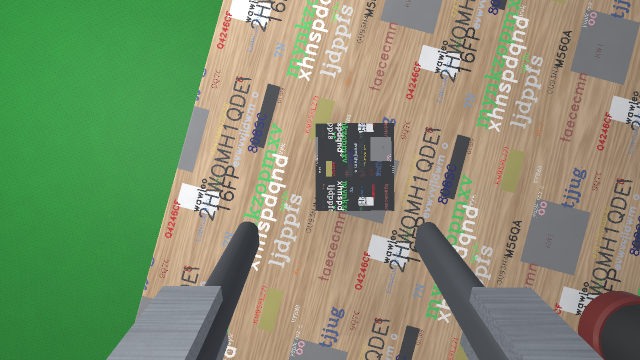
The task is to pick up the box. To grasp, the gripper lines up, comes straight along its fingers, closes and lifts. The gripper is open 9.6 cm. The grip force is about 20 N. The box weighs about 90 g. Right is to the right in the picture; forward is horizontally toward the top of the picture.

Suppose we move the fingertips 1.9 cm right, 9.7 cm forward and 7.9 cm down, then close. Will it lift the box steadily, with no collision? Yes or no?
No
